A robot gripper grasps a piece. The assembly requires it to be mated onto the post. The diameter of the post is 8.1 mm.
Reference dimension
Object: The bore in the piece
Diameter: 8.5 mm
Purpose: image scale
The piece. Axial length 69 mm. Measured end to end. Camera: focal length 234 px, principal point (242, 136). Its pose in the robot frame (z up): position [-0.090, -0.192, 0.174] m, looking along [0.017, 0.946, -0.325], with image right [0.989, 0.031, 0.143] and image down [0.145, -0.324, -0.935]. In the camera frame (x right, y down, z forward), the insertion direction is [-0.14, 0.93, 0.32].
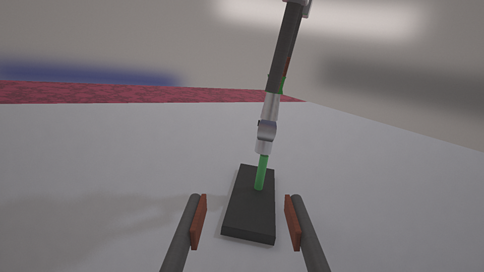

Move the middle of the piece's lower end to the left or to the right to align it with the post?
Right
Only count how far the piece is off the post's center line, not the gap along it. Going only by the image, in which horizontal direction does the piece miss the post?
Leftward
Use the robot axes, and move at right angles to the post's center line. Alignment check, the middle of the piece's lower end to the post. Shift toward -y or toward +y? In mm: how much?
Unclear from this view: somewhere between 8.0 mm -y and 2.0 mm +y. A closer look or another angle would help.
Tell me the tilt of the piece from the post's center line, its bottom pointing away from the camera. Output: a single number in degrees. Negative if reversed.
-3
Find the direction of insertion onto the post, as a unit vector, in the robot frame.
[0.00, 0.00, -1.00]
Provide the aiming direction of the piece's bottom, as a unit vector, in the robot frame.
[-0.01, -0.06, -1.00]
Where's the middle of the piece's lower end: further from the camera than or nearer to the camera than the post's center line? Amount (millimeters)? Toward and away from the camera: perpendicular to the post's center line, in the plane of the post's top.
Hard to tell from this view: somewhere between 7.0 mm nearer and 4.0 mm further. I'd look again from closer, or from another side.
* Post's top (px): (264, 155)
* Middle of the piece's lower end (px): (262, 152)
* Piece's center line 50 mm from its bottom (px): (272, 98)
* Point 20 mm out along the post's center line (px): (268, 135)
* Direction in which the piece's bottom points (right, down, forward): [-0.15, 0.95, 0.27]
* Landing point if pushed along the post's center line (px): (261, 155)
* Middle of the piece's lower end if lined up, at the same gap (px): (265, 152)
